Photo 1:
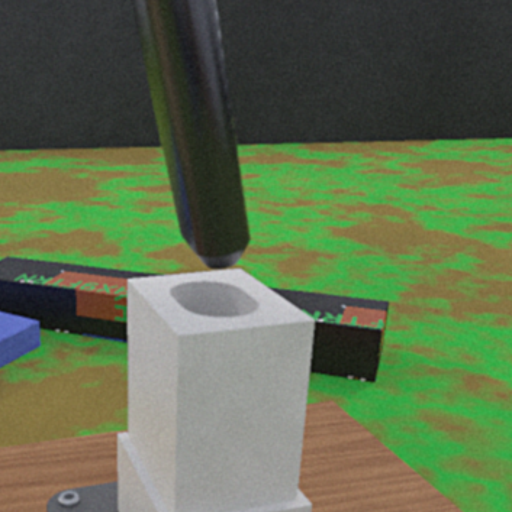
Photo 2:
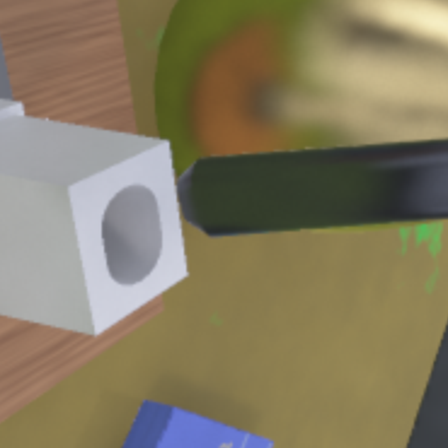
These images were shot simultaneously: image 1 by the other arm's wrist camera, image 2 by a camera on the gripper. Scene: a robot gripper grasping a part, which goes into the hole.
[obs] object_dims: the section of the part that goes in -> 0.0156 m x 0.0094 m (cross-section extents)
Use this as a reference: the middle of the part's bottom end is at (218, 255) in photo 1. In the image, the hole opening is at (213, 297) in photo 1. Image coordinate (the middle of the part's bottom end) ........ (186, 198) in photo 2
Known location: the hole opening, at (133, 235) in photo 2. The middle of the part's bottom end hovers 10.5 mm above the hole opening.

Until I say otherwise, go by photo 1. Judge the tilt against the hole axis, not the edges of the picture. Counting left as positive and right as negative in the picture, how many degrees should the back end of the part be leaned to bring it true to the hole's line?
-11°
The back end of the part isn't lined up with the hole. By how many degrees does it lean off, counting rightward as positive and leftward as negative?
-11°
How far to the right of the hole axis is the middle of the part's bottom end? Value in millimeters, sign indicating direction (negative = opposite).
1
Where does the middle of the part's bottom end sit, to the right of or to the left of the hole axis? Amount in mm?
1 mm right
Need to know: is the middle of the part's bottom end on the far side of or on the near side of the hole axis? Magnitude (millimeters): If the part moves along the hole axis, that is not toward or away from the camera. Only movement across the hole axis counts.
9 mm to the near side
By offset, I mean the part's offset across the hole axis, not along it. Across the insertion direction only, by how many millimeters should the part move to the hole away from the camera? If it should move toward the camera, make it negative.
+9 mm
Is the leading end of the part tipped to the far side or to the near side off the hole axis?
far side
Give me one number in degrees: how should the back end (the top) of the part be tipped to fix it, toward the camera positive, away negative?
-14°
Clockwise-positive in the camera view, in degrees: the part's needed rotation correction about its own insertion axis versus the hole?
-3°
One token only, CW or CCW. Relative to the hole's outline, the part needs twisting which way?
CCW
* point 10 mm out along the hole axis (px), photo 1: (215, 244)
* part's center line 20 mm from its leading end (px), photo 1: (197, 141)
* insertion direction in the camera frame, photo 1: [0.01, 0.93, 0.37]
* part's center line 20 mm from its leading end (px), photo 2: (293, 190)
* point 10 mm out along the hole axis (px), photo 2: (179, 244)
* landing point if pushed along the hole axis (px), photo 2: (138, 189)
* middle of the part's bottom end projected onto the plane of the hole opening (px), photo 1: (215, 315)
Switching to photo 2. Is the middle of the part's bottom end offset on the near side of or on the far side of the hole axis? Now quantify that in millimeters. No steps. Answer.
2 mm to the near side
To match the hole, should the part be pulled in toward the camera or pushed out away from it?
Pushed out
